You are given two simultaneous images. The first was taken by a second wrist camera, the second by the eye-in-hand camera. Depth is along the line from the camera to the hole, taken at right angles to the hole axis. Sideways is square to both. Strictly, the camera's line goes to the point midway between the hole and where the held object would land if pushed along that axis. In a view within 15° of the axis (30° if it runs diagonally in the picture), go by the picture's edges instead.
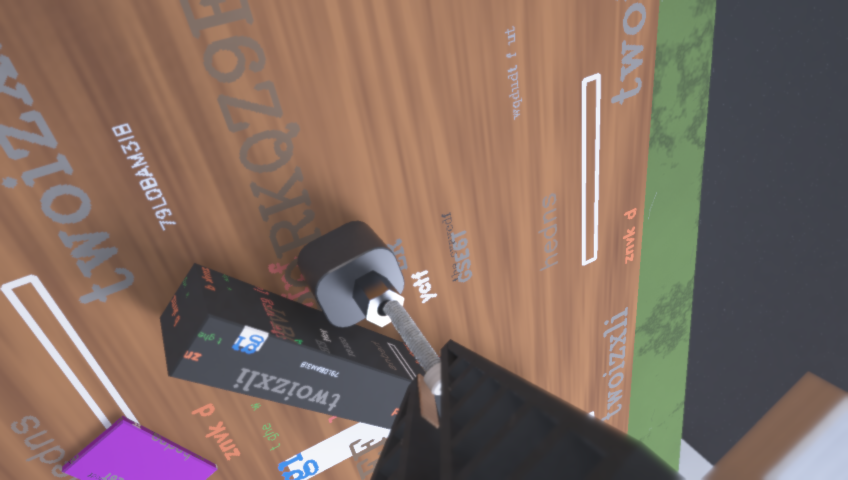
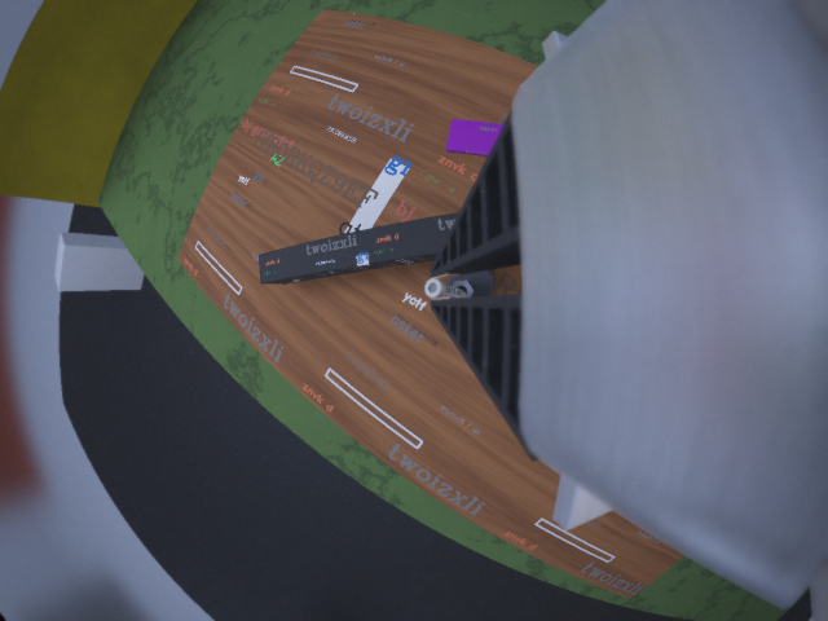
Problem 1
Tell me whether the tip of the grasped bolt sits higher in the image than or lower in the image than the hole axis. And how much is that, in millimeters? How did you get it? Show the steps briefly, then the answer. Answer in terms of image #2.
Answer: Tip at [460, 294], hole at [461, 291]
Gap along the axis ≈ 0.8 mm
Pushed straight in, it lands at [461, 294]
Its miss has a component of 3.7 px toward the bottom of the picture
Scale that way ≈ 1.78 px/mm
Offset = 3.7 / 1.78 = 2.1 mm
Answer: lower, 2.1 mm

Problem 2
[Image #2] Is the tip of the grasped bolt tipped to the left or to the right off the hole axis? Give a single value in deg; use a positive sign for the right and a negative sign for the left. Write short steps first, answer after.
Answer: Tip at [460, 294]
30 mm back along its center line: [436, 288]
If it were straight, that would be at [451, 296]
The difference has a component of 15.5 px to the left
At about 2.06 px/mm, that's 15.5 / 2.06 = 7.5 mm
Its back end leans asin(7.5 / 30) = 14° that way, so its tip points to the right
Answer: 14

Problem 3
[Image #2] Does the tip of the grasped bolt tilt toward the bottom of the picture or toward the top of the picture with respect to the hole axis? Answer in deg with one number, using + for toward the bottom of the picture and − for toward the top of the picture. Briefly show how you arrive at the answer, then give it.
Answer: Tip at [460, 294]
30 mm back along its center line: [436, 288]
If it were straight, that would be at [451, 296]
The difference has a component of 7.2 px toward the top of the picture
At about 2.11 px/mm, that's 7.2 / 2.11 = 3.4 mm
Its back end leans asin(3.4 / 30) = 7° that way, so its tip points toward the bottom of the picture
Answer: 7

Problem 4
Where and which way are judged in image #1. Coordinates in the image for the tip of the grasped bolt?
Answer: [391, 305]

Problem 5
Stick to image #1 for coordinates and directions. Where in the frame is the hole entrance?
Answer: [385, 308]

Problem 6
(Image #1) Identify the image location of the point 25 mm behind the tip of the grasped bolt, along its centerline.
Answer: [431, 363]

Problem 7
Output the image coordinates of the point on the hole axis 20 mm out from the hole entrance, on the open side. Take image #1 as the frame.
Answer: [411, 344]

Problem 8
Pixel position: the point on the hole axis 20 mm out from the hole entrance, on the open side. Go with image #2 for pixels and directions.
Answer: [455, 291]

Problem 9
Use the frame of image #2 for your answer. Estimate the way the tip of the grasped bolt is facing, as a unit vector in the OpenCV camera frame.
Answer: [0.49, 0.08, 0.87]

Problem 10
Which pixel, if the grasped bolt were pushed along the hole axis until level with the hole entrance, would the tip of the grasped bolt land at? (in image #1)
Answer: [390, 304]
